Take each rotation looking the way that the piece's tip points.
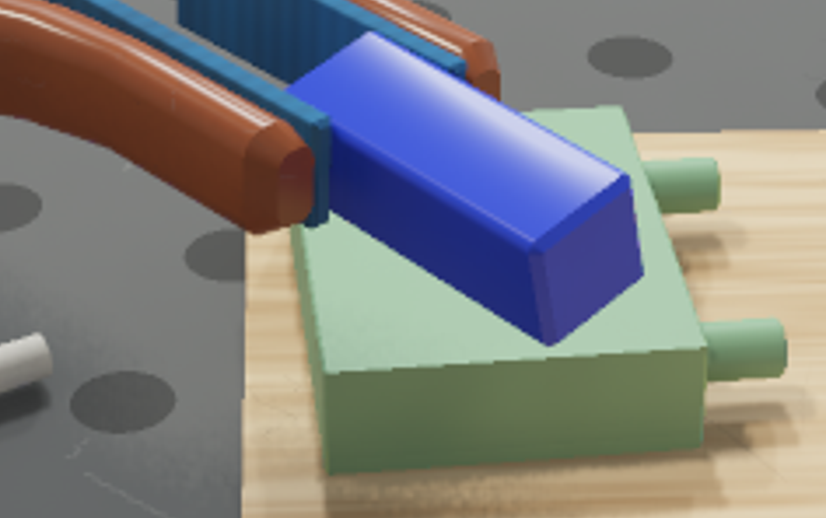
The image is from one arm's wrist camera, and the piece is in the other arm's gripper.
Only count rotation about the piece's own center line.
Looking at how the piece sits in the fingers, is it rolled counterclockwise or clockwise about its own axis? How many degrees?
clockwise, 15 degrees
